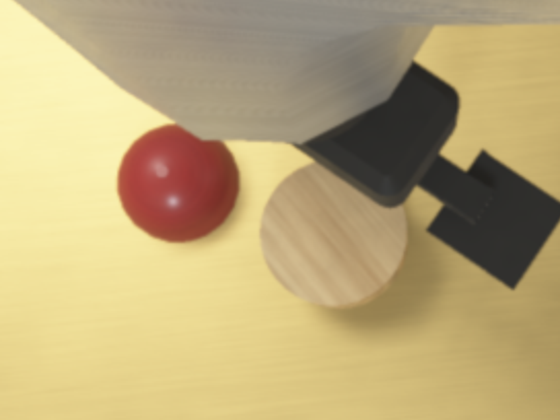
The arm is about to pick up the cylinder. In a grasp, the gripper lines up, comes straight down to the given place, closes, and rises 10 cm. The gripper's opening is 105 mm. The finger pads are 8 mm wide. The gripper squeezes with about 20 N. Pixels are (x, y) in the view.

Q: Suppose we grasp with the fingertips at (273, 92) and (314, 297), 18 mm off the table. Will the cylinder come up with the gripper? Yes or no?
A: No
